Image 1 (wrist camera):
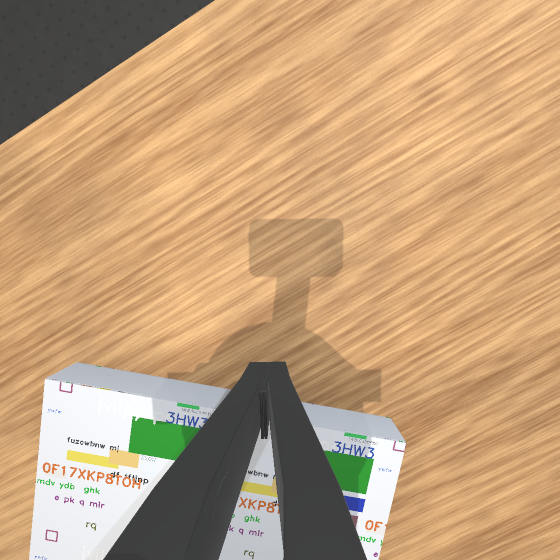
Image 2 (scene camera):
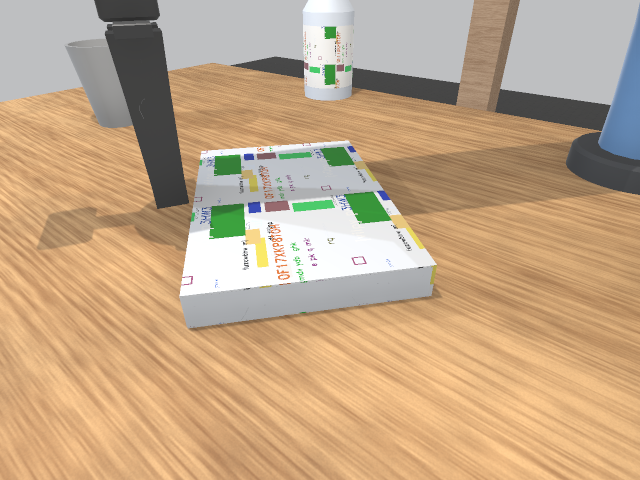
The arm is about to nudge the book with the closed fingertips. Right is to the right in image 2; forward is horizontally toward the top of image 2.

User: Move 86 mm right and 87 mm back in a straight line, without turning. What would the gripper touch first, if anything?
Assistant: The book
